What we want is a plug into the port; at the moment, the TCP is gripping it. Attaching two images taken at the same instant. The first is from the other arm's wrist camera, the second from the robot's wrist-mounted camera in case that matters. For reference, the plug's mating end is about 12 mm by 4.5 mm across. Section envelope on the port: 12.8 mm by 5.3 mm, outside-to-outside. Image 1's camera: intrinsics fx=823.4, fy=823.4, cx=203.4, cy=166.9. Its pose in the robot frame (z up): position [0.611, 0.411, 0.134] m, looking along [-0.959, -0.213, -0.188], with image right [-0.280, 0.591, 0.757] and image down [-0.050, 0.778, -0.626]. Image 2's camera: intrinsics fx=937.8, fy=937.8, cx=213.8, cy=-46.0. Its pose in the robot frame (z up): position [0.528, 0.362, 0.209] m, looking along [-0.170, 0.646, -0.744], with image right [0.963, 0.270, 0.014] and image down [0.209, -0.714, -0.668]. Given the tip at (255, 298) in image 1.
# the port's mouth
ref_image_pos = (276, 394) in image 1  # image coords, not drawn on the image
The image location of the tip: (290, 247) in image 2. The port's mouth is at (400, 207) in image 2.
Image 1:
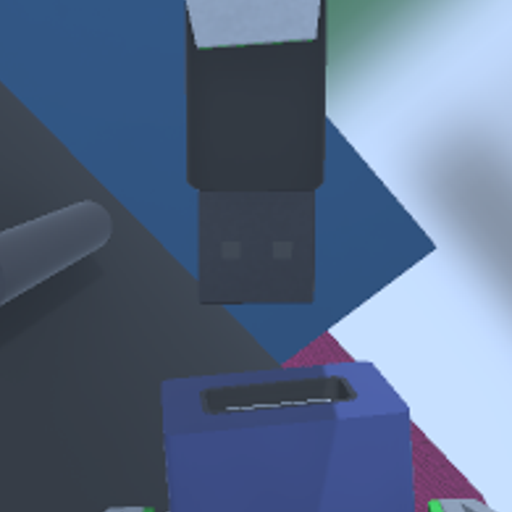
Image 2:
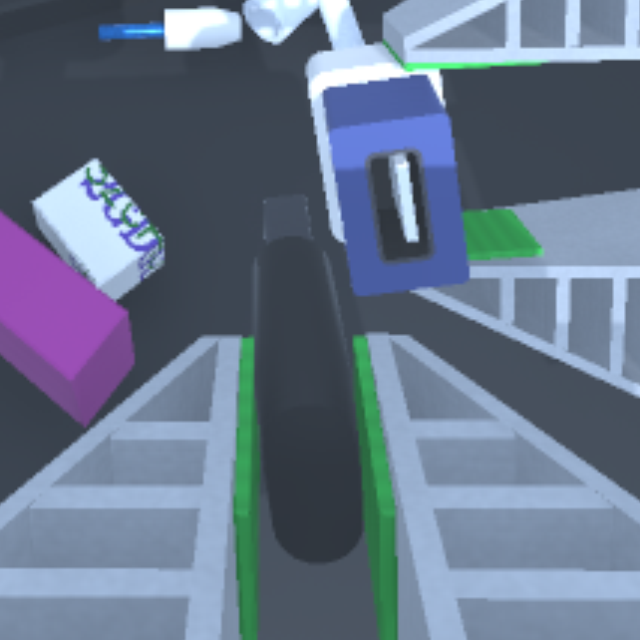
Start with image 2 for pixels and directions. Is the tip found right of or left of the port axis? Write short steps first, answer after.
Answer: Tip at (290, 247), port at (400, 207)
Gap along the axis ≈ 5.8 mm
Pushed straight in, it lands at (288, 221)
Its miss has a component of 112.1 px left
Scale that way ≈ 8.85 px/mm
Offset = 112.1 / 8.85 = 12.7 mm
So: left
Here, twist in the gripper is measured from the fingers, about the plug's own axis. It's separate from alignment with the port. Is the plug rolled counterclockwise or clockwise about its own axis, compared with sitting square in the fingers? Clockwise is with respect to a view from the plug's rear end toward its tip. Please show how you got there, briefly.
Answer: Across its tip, its midline runs from (269, 249) to (311, 245)
Square in the fingers, that would run from (269, 248) to (311, 247)
So it's rolled about 4° counterclockwise
So: counterclockwise
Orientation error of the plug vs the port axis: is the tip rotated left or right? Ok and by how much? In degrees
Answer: left, 2°
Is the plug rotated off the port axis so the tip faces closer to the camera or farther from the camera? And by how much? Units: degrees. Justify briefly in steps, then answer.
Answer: Tip at (290, 247)
30 mm back along its center line: (307, 424)
If it were straight, that would be at (299, 449)
The difference has a component of 23.3 px closer to the camera
At about 11.4 px/mm, that's 23.3 / 11.4 = 2.0 mm
Its rear end leans asin(2.0 / 30) = 4° that way, so its tip points farther from the camera
So: farther, 4°
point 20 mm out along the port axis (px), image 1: (262, 176)
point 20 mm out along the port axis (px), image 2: (430, 310)
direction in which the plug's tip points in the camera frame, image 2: [0.04, -0.14, 0.99]
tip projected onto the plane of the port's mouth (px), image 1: (258, 351)
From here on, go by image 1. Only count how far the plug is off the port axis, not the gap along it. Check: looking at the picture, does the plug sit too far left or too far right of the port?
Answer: Too far left
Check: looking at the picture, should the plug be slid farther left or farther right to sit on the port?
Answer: Farther right
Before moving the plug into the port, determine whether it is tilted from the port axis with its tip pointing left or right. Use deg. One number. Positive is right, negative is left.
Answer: -4
